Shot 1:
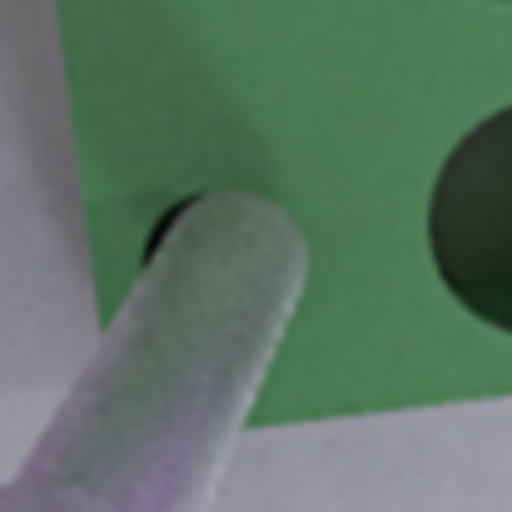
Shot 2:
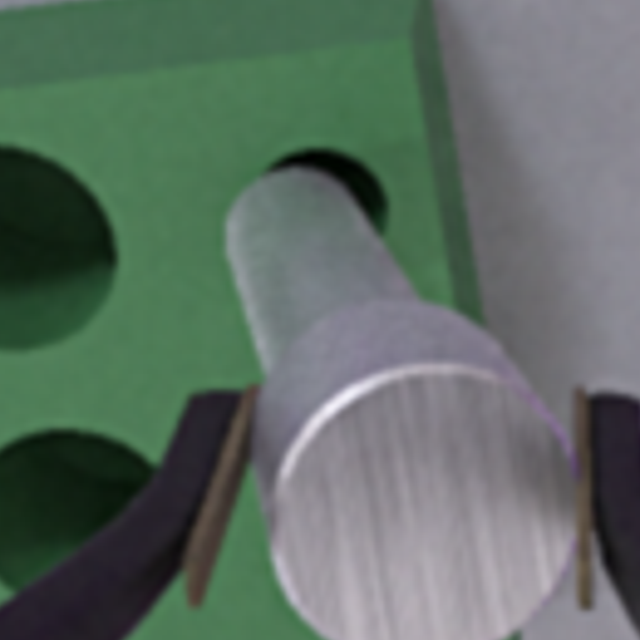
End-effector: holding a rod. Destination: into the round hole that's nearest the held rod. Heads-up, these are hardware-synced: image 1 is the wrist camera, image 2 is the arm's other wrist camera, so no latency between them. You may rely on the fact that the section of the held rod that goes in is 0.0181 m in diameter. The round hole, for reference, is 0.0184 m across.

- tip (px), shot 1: (237, 257)
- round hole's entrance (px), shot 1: (212, 263)
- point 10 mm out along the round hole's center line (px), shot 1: (214, 276)
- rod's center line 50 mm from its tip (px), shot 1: (143, 434)
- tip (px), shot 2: (294, 235)
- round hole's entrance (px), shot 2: (320, 210)
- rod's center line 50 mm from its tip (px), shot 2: (342, 334)
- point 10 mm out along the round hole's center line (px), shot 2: (312, 242)
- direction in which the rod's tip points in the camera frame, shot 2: [-0.24, -0.16, 0.96]
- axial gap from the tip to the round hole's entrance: 4.6 mm
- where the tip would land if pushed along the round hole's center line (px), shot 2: (298, 220)
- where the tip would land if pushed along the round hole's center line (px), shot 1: (236, 251)

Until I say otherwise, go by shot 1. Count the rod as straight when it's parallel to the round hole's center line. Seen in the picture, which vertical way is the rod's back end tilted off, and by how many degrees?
Down, 12°

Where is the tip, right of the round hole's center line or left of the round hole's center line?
right

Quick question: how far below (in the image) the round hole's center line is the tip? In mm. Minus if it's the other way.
-1.5

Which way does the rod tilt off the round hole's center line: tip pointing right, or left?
right

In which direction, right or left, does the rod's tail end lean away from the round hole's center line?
left

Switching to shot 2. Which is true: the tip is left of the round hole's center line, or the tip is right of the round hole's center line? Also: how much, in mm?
left, 2.5 mm
